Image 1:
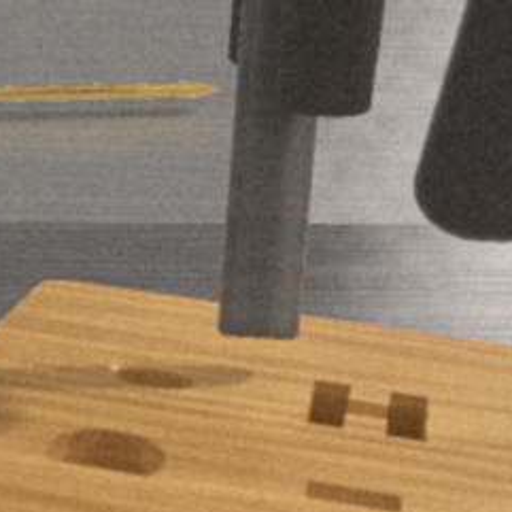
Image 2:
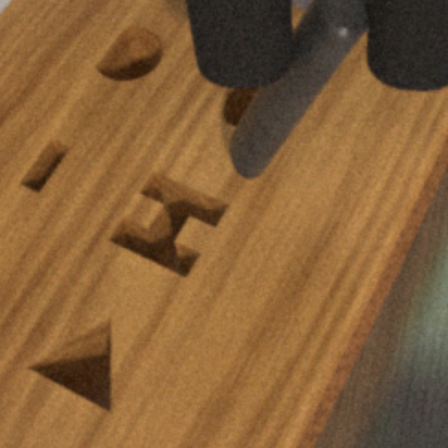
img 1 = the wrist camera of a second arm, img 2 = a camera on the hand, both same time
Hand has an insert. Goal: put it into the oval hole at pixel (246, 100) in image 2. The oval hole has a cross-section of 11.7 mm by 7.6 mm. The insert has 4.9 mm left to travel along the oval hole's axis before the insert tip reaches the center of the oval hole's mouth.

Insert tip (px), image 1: [257, 337]
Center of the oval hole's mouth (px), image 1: [153, 375]
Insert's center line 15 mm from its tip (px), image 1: [267, 225]
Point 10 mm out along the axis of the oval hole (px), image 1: [160, 304]
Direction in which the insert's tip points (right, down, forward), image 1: [-0.06, 0.98, 0.17]
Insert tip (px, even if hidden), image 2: [249, 151]
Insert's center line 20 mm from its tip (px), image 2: [287, 91]
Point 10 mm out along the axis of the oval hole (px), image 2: [245, 66]
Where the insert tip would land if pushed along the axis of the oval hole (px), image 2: [249, 166]
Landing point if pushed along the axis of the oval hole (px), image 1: [253, 371]

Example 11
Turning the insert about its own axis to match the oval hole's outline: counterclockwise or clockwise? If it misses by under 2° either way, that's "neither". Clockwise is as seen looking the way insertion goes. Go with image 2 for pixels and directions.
Clockwise

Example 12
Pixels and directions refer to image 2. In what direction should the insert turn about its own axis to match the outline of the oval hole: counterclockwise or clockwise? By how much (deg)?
24° clockwise

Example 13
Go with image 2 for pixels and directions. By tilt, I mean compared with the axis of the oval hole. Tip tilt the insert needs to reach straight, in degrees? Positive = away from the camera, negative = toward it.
-5°

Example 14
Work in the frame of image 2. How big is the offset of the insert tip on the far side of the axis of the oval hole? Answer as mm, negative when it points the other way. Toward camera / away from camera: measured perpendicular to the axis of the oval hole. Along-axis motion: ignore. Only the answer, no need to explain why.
-14.4

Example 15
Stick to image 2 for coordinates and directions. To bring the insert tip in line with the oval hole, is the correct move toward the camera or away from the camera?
Away

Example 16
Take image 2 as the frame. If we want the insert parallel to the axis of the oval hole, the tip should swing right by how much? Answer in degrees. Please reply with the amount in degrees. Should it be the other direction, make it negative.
18
